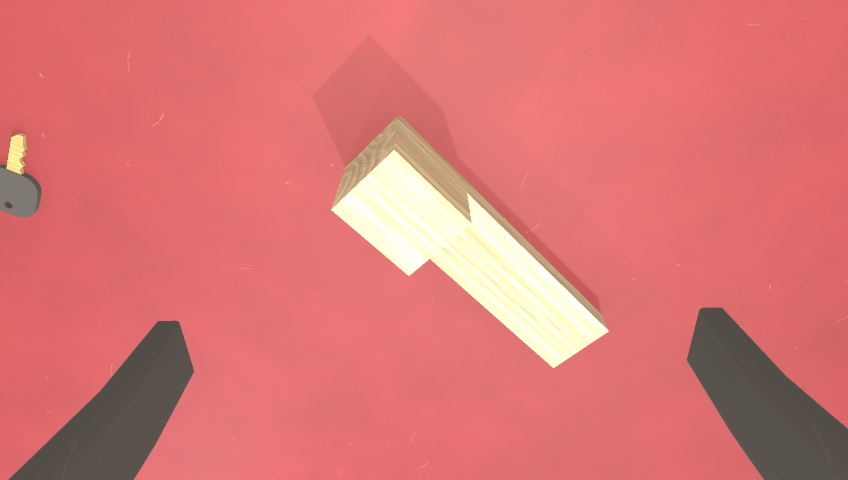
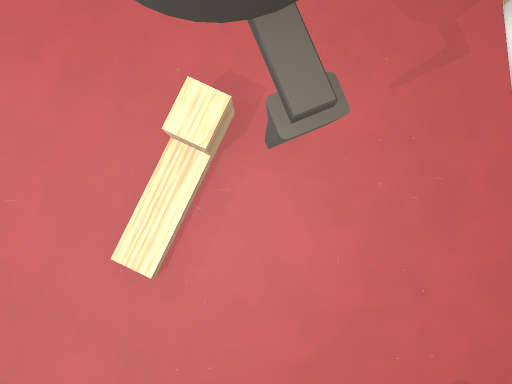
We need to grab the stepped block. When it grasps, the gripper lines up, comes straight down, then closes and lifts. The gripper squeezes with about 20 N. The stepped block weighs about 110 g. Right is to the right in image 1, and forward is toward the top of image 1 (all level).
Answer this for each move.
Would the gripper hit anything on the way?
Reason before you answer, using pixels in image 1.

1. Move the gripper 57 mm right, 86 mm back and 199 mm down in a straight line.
Path of the gripper's tip: [437, 341] to [526, 239]
Height above the table: 181 mm to -18 mm
After 149 mm, a finger hits the stepped block at [388, 246].
Answer: Yes.
